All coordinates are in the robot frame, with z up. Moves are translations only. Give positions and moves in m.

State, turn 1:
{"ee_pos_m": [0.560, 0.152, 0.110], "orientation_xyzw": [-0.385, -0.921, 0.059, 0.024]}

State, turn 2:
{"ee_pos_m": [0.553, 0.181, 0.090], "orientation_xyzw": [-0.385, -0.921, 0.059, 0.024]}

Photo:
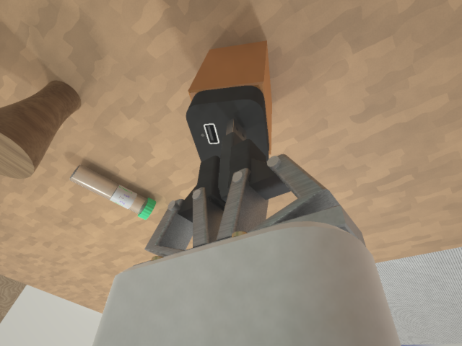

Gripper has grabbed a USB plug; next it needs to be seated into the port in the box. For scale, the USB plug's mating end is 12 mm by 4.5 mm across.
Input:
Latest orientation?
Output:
[-0.385, -0.921, 0.059, 0.024]
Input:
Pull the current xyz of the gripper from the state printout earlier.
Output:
[0.553, 0.181, 0.090]
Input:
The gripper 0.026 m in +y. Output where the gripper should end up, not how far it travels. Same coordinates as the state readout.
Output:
[0.553, 0.207, 0.090]
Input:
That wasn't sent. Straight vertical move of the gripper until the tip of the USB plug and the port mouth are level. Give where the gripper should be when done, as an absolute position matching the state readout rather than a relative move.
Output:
[0.553, 0.181, 0.087]
